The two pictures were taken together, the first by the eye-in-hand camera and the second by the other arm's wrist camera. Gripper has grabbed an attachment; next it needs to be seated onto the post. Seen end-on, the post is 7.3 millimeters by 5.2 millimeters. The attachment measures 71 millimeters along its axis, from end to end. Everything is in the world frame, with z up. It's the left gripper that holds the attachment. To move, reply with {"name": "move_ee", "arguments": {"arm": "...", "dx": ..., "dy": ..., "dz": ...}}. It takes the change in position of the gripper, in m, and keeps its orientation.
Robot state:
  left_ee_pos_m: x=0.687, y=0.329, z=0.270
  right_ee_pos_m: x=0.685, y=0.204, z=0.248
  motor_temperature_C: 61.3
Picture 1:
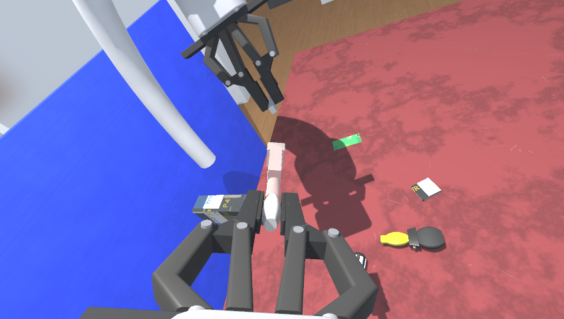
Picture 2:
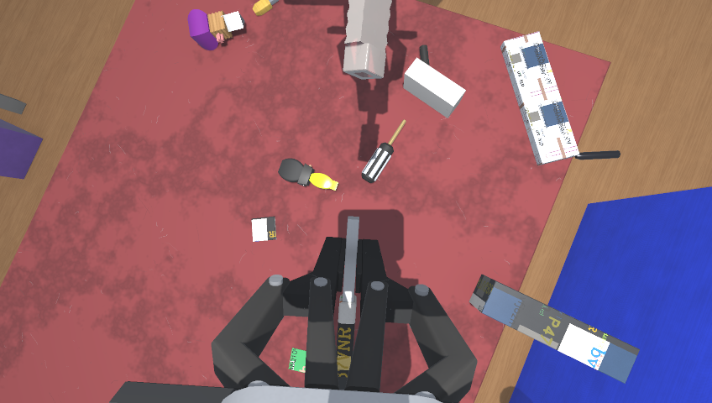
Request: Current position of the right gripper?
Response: x=0.685, y=0.204, z=0.248

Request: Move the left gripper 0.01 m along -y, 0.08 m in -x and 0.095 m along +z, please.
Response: {"name": "move_ee", "arguments": {"arm": "left", "dx": -0.080, "dy": -0.010, "dz": 0.095}}
